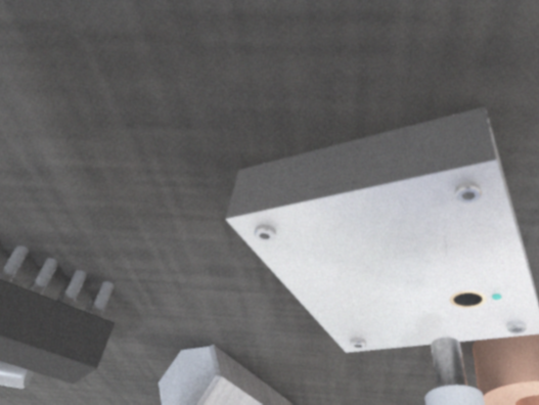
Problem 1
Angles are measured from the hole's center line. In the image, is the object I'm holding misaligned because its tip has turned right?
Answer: No
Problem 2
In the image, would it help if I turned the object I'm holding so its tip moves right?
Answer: Yes
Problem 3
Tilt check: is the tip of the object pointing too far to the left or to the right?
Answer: left
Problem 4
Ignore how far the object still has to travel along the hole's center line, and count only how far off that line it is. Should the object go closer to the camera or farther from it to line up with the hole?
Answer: Farther
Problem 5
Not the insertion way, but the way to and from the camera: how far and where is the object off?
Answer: 2.3 mm too close to the camera
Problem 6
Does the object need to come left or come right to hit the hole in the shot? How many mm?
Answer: Right, 5.4 mm
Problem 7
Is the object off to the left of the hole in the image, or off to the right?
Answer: It's off to the left.
